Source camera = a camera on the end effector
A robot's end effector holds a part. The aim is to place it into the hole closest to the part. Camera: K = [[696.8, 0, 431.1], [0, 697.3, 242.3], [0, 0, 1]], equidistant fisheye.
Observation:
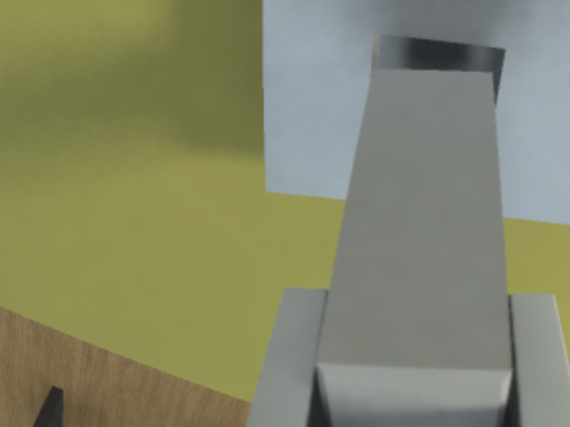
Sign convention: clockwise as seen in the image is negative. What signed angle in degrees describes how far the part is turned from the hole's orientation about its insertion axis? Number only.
5
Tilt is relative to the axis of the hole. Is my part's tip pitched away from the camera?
No.
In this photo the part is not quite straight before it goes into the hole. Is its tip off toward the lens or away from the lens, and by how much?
Toward the lens, 5°
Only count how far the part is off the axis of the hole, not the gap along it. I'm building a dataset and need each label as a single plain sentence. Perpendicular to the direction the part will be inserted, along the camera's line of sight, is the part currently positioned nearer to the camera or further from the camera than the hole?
It is positioned further from the camera.
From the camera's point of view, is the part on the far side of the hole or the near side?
The far side
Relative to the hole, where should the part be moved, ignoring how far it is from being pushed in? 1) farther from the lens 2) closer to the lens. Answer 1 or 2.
2
